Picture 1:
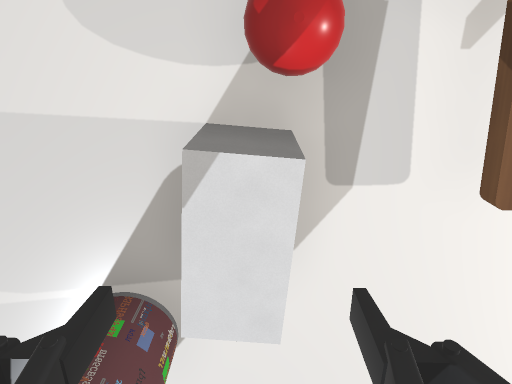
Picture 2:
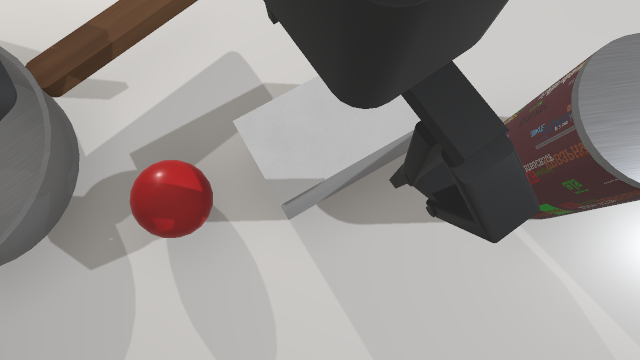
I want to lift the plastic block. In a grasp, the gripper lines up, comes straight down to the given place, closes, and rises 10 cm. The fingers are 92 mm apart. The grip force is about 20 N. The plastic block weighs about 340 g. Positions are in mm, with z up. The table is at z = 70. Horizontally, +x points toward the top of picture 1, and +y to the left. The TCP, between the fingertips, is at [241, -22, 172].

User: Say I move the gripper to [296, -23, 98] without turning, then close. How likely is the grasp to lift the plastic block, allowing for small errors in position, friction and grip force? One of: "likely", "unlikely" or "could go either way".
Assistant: could go either way
